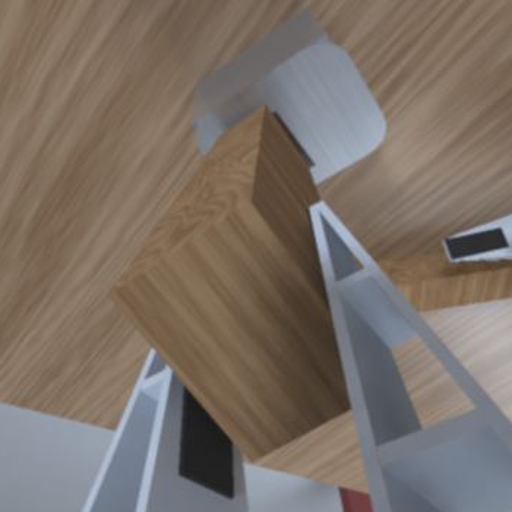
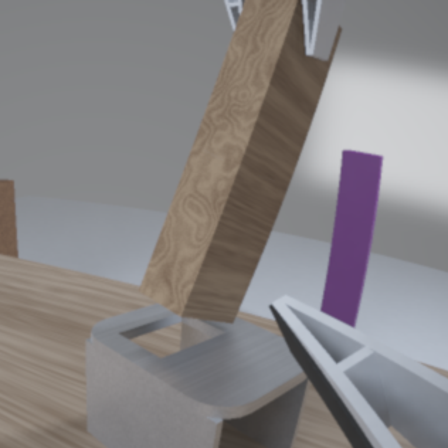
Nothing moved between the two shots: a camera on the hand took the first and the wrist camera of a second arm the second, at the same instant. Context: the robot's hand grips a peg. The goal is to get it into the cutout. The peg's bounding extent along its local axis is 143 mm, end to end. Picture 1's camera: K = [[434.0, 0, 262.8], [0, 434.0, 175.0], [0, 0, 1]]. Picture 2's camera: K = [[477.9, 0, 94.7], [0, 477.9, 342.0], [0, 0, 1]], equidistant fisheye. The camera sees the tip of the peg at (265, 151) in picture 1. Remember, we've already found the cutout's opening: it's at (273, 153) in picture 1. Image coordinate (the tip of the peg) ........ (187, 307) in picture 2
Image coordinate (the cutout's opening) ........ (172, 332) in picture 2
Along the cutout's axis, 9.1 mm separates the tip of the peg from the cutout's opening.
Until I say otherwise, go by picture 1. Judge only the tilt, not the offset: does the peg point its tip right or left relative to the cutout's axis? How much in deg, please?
3 degrees right
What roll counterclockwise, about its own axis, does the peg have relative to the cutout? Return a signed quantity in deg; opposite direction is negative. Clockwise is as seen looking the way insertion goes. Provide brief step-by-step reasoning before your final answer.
Across its tip, its midline runs from (242, 166) to (287, 136)
Matched to the cutout, that would run from (242, 166) to (287, 136)
So it's rolled about 0°
So: 0
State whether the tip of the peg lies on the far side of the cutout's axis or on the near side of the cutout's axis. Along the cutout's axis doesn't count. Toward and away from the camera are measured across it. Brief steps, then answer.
Picture 1: tip at (265, 151), cutout at (273, 153)
Picture 2: tip at (187, 307), cutout at (172, 332)
Let g be the gap along the axis, d the offset away from picture 1's camera, and s the offset to the right in picture 1
s ≈ -4.0 mm
In picture 1 it looks -1.5 mm out along the axis: 0.53 g + 0.85 d + 0.02 s = -1.5
In picture 2 it looks 11.0 mm out along the axis: 0.9 g - 0.16 d - 0.4 s = 11.0
Solving: g = 9.1 mm, d = -7.4 mm
So: Near side
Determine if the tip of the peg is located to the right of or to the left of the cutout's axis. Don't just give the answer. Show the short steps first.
Tip at (265, 151), cutout at (273, 153)
Gap along the axis ≈ 9.1 mm
Pushed straight in, it lands at (263, 142)
Its miss has a component of 8.3 px left
Scale that way ≈ 2.05 px/mm
Offset = 8.3 / 2.05 = 4.0 mm
So: Left
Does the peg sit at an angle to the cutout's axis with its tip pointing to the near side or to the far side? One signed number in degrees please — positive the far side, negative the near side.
+20
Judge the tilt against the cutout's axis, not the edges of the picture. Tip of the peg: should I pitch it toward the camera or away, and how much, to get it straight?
Toward, 20°
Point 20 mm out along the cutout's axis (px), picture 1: (278, 175)
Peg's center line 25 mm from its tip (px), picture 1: (264, 163)
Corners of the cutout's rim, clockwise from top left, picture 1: (229, 140), (275, 110), (315, 164), (272, 190)
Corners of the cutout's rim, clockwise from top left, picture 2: (117, 333), (182, 312), (225, 332), (161, 358)
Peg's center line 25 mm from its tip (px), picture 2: (209, 252)
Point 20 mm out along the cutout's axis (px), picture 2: (175, 288)
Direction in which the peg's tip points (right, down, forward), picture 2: [-0.33, 0.89, 0.32]
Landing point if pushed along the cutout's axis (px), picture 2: (185, 327)
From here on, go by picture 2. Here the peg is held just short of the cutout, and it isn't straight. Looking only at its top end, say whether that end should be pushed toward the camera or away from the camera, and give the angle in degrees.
Toward the camera, 11°
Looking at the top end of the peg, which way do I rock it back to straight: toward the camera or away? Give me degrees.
Toward the camera, 11°
